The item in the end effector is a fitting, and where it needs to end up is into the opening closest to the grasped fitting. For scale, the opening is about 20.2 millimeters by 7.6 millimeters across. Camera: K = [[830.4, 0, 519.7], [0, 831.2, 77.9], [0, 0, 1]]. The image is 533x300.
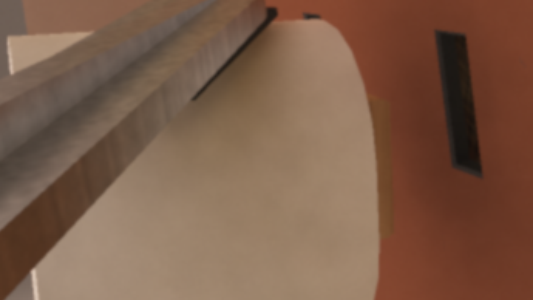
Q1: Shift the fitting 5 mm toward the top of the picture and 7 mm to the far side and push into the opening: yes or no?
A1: No. That move goes the wrong way. Swing the fitting's tail end 7 deg toward the bottom of the picture, pivoting on its tip. Shift the fitting 5 mm toward the top of the picture and 7 mm to the near side. Then push it straight in.
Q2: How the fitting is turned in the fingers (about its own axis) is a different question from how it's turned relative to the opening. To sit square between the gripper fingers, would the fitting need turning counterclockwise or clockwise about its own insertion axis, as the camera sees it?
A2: Clockwise
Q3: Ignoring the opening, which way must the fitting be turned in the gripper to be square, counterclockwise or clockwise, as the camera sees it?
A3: It must be turned clockwise in the gripper.
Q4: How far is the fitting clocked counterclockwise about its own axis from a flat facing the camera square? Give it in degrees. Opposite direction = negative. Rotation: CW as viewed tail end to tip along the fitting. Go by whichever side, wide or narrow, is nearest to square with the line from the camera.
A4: -16
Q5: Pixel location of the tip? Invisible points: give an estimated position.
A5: [382, 162]
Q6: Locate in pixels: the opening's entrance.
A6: [458, 103]
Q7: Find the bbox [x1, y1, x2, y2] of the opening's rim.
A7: [436, 33, 480, 175]
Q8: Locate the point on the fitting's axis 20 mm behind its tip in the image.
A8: [240, 185]
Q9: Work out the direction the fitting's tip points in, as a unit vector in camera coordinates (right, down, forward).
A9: [0.84, -0.09, 0.53]
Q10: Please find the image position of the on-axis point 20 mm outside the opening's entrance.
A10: [330, 137]
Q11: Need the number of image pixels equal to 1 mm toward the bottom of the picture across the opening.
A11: 6.9
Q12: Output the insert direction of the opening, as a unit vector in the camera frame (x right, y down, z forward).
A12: [0.80, -0.21, 0.56]
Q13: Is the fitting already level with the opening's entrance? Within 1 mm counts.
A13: no
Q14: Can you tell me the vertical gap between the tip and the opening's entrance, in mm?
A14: 11 mm
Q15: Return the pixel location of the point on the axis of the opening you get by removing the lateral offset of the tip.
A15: [391, 121]
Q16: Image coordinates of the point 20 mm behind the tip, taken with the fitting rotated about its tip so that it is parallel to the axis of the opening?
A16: [245, 203]
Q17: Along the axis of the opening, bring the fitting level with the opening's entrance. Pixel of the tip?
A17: [446, 143]
